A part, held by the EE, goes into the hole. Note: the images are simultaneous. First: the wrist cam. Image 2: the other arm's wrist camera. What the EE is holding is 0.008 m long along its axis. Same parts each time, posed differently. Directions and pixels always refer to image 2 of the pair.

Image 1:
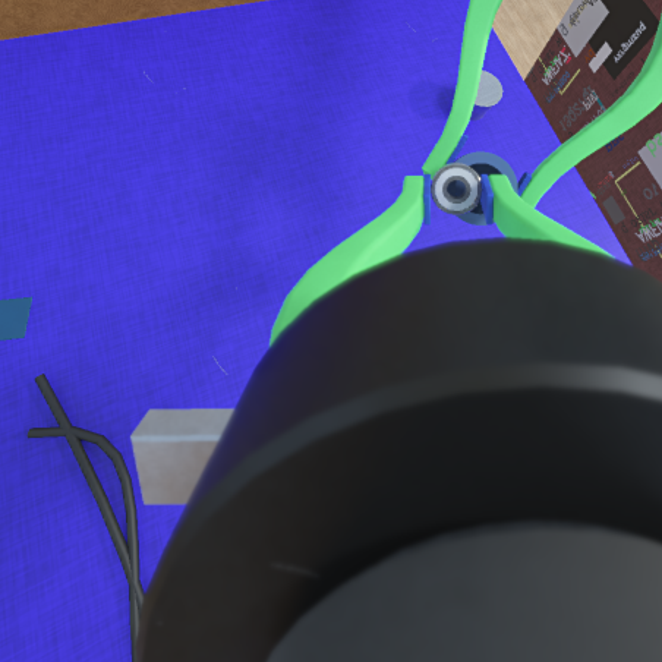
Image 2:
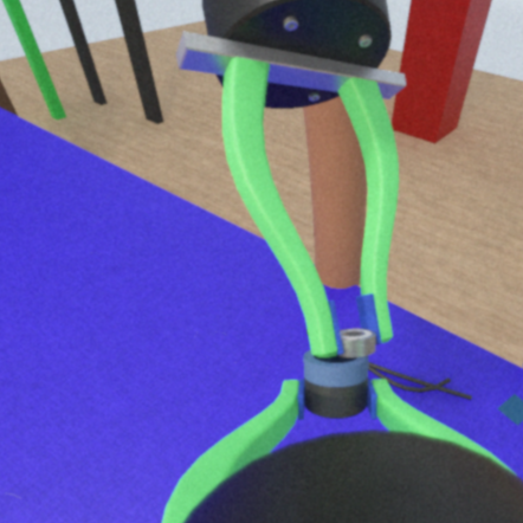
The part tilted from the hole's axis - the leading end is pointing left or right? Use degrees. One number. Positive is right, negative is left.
3
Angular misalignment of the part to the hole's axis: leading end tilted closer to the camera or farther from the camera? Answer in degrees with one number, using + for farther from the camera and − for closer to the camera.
-1
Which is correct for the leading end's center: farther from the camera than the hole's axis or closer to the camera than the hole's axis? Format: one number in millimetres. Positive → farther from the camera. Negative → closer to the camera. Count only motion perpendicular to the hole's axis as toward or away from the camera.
5.4
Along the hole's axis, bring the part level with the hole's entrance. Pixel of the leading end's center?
[354, 351]
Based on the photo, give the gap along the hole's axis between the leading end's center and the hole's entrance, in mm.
0.7 mm

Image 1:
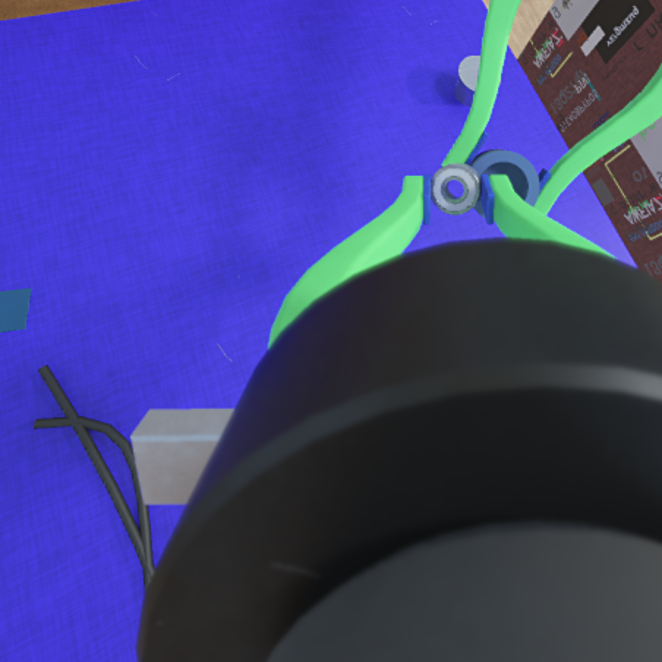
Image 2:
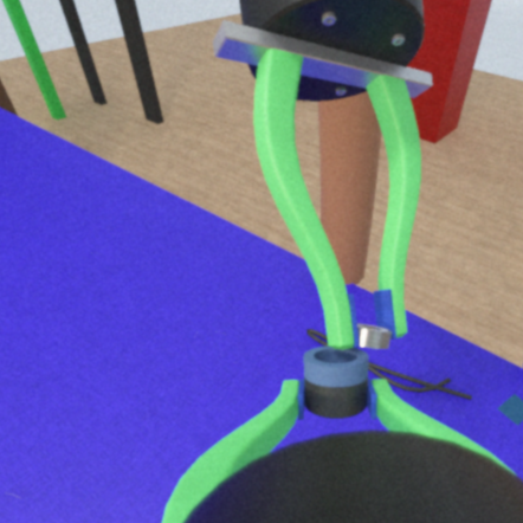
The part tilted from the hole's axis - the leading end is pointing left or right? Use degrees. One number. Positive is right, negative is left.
-9
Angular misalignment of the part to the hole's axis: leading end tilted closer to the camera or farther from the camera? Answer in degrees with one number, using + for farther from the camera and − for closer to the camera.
-8
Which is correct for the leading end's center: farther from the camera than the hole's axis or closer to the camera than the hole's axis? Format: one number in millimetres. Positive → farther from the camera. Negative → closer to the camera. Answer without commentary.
10.7
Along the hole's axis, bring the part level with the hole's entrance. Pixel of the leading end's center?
[368, 348]
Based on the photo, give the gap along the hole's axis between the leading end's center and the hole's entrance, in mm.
2.2 mm
